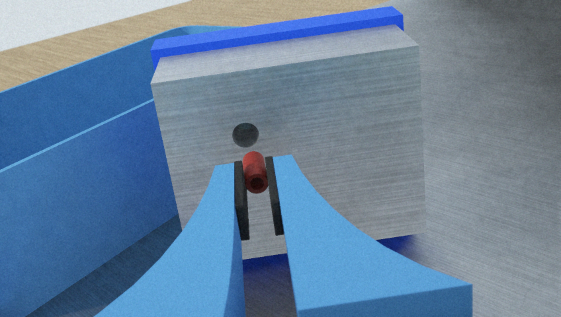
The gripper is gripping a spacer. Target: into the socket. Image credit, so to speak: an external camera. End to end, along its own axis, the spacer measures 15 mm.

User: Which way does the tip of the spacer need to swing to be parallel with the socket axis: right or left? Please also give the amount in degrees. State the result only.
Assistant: 2 degrees right

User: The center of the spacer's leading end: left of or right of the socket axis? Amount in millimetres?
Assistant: 2 mm right

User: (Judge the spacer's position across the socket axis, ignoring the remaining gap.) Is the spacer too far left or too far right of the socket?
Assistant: right

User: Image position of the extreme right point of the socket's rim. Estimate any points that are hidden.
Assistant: (259, 134)

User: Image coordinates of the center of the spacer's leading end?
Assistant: (253, 161)

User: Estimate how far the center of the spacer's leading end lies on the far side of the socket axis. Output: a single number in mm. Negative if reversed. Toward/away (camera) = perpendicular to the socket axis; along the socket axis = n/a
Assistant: 3

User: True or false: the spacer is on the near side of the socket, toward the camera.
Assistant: False

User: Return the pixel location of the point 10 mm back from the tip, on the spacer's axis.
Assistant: (255, 175)

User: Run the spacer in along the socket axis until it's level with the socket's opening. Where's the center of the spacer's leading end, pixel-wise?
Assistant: (251, 143)

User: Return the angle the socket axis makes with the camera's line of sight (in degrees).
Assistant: 21

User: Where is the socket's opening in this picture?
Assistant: (245, 135)

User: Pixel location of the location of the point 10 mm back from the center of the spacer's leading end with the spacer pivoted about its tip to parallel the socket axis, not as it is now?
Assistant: (254, 174)
